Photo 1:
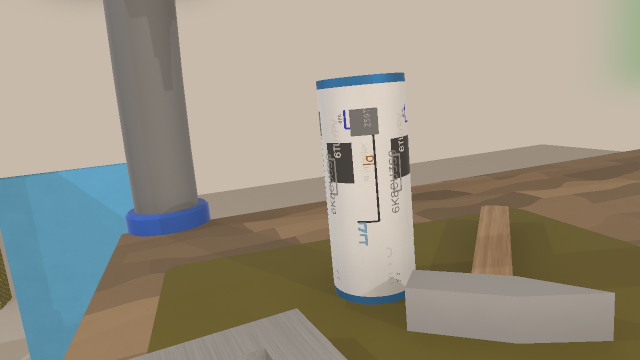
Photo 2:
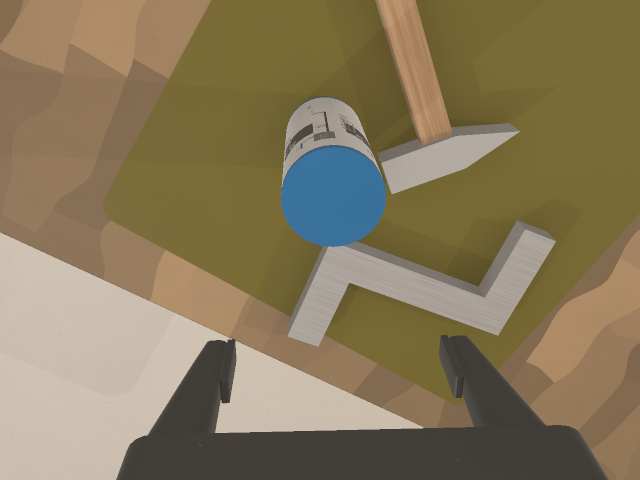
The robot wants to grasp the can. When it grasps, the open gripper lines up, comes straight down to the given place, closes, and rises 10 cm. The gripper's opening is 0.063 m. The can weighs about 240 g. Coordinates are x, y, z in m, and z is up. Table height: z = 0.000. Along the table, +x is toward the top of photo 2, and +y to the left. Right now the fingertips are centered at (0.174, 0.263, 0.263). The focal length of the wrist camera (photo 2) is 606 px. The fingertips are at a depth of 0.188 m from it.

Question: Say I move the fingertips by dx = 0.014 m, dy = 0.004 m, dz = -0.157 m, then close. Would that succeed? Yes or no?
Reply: No

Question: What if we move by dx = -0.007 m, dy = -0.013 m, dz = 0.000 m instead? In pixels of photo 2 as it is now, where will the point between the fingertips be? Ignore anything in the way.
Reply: (379, 364)

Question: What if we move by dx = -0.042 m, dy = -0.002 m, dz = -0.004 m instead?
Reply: (340, 443)

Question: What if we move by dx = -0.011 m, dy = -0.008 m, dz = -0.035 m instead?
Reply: (353, 317)

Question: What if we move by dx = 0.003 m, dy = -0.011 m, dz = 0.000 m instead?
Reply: (373, 337)
